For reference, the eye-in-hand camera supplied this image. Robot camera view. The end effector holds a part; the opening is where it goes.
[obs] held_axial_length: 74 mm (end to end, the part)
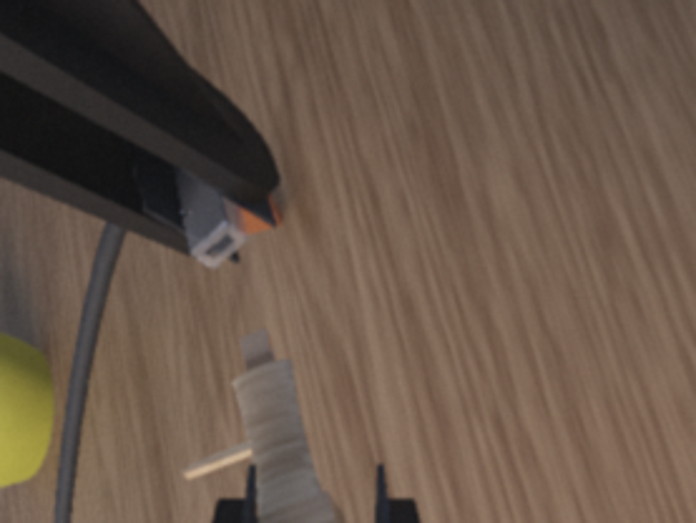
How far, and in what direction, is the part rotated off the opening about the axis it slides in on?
20.1 degrees clockwise

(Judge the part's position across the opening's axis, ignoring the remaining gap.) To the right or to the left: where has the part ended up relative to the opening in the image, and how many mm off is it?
To the right, 2.0 mm

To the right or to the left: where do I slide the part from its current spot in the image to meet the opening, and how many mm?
To the left, 2.0 mm

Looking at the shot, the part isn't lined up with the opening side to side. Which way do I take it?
Left

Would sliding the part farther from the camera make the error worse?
Yes

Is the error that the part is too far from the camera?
Yes
